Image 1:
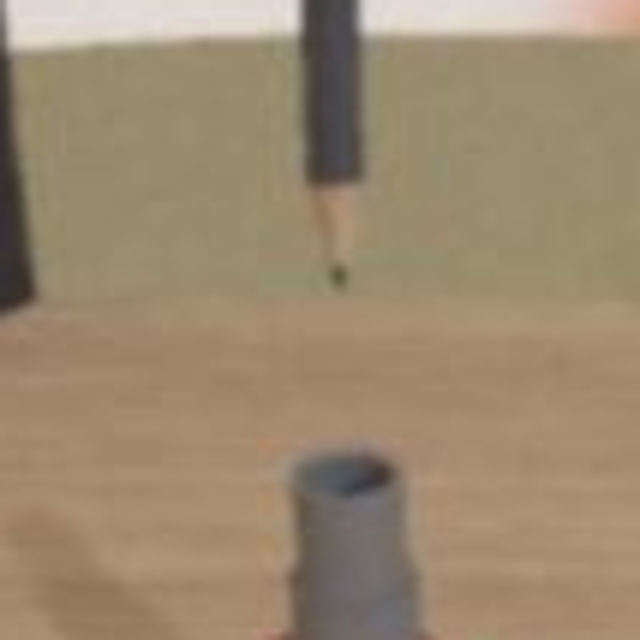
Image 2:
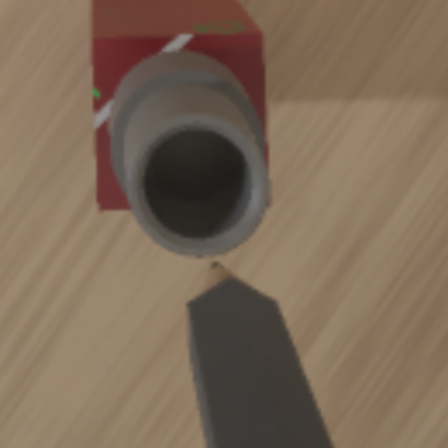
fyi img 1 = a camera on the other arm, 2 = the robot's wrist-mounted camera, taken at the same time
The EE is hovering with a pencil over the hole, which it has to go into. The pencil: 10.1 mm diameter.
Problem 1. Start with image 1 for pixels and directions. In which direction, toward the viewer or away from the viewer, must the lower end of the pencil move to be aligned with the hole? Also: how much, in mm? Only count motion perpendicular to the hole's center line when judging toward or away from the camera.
0.6 mm away
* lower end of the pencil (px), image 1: (339, 289)
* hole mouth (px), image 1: (347, 471)
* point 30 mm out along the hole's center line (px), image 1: (338, 306)
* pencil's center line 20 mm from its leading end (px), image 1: (335, 167)
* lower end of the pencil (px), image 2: (215, 266)
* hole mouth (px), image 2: (198, 185)
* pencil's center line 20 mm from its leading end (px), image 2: (234, 334)
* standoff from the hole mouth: 33.1 mm
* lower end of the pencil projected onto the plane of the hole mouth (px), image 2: (193, 186)
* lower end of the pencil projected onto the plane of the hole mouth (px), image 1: (348, 473)
